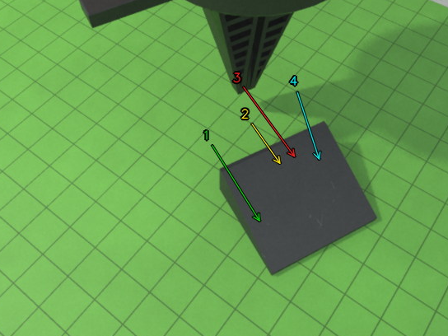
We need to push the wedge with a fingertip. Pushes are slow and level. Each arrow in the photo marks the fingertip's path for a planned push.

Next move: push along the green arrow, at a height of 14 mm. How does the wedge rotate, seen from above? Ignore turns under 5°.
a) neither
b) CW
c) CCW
c
